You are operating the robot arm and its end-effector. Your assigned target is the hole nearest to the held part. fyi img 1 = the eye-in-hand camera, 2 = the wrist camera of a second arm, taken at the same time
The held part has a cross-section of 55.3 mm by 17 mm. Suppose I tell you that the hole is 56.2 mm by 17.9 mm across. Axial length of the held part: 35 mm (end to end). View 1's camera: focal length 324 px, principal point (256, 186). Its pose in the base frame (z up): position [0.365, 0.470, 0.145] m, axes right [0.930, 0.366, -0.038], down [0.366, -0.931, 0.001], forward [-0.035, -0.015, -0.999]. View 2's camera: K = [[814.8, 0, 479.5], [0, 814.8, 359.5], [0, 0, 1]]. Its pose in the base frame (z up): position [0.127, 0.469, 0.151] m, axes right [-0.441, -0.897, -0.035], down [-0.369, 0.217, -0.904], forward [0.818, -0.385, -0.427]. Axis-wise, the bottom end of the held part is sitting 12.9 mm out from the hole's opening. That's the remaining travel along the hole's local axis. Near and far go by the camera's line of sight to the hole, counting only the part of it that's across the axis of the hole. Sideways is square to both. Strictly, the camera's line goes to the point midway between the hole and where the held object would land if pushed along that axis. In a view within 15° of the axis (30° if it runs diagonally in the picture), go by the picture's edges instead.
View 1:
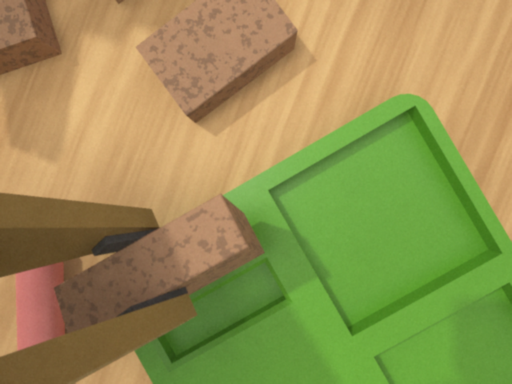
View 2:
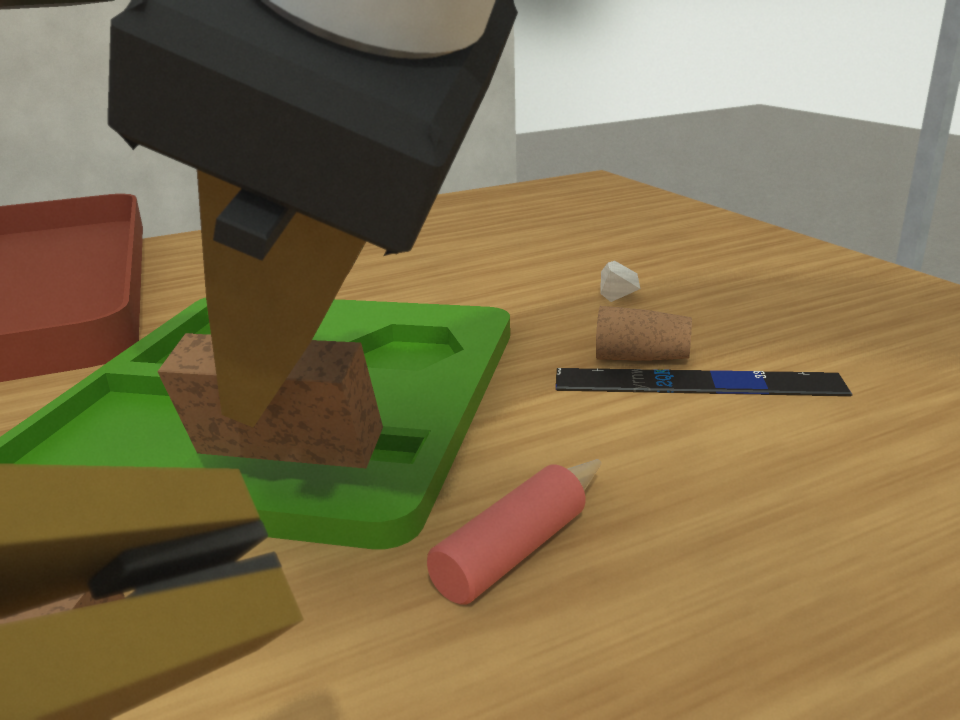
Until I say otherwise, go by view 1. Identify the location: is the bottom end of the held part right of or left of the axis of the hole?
left
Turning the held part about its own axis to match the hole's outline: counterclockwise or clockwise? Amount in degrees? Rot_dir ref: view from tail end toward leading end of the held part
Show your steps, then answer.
Across its leading end, its midline runs from (182, 248) to (200, 289)
Matched to the hole, that would run from (182, 248) to (200, 288)
So it's rolled about 0°
Answer: 0°
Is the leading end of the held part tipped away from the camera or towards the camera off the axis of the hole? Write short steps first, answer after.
Leading end at (191, 268)
30 mm back along its center line: (154, 268)
If it were straight, that would be at (165, 294)
The difference has a component of 14.9 px towards the camera
At about 3.44 px/mm, that's 14.9 / 3.44 = 4.3 mm
Its tail end leans asin(4.3 / 30) = 8° that way, so its leading end points away from the camera
Answer: away
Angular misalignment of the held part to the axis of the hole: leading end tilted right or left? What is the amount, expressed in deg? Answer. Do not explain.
right, 13°
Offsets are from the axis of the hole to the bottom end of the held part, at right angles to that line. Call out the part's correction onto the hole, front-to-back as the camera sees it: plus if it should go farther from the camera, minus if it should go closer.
+15.4 mm
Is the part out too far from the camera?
No
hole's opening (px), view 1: (217, 315)
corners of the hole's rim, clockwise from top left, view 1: (149, 329), (264, 263), (286, 301), (170, 366)
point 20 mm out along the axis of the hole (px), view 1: (208, 337)
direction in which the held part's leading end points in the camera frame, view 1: [0.16, 0.24, 0.96]
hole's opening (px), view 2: (337, 439)
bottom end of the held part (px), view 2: (290, 441)
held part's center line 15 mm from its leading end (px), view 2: (277, 406)
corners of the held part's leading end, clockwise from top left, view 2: (221, 415), (383, 427), (366, 469), (197, 454)
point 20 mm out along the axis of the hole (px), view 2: (330, 386)
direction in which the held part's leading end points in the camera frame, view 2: [0.11, 0.75, 0.65]
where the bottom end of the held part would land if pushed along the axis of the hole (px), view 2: (295, 476)
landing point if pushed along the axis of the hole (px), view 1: (198, 260)
